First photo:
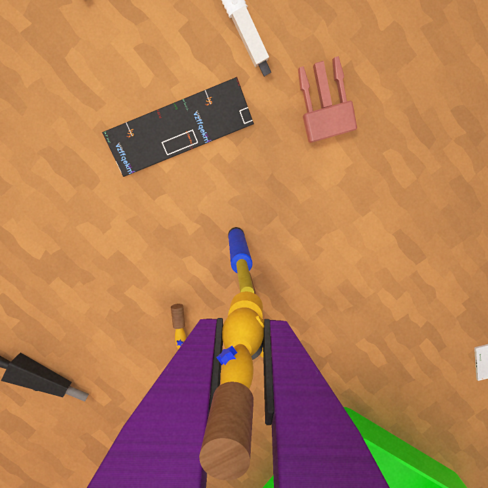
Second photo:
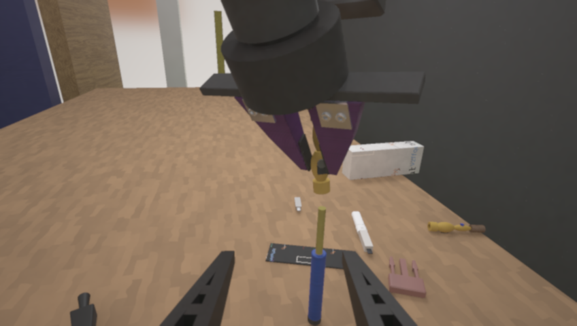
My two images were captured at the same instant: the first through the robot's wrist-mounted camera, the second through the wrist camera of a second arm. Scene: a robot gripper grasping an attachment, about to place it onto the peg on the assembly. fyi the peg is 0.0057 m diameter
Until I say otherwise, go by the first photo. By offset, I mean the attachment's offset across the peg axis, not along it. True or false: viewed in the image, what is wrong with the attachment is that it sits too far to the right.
False
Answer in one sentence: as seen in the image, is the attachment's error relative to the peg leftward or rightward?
Its error is leftward.
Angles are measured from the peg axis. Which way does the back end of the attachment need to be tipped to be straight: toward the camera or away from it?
The back end needs to be tipped away from the camera.
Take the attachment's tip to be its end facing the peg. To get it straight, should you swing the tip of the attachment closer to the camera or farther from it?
closer
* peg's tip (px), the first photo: (247, 293)
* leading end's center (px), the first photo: (246, 306)
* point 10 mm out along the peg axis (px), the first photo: (249, 303)
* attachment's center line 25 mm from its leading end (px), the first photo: (241, 340)
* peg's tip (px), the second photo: (322, 208)
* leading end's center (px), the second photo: (321, 191)
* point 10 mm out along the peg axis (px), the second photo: (323, 195)
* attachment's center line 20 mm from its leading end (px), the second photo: (320, 164)
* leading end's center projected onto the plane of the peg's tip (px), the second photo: (320, 207)
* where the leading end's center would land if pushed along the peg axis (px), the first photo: (244, 292)
